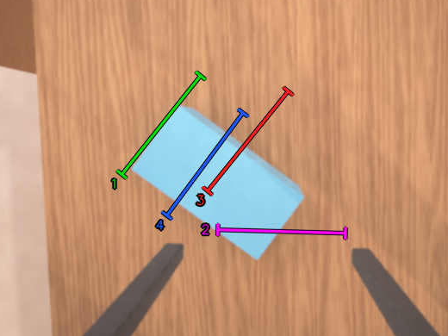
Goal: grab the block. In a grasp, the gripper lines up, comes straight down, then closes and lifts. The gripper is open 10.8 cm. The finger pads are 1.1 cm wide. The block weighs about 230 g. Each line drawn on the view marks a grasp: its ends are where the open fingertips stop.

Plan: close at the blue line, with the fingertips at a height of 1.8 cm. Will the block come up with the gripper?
Yes.
